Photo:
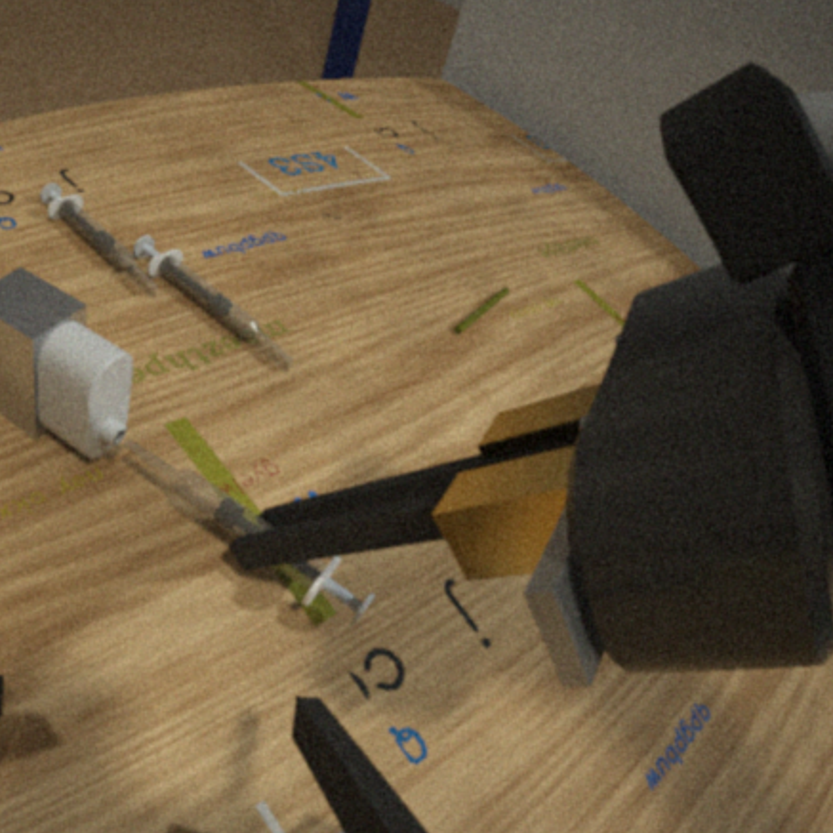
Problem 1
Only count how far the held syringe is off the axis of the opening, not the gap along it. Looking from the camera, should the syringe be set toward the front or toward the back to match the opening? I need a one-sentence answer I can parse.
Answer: It should be set toward the front.

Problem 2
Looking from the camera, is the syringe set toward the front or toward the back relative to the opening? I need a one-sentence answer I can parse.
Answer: It is set toward the back.
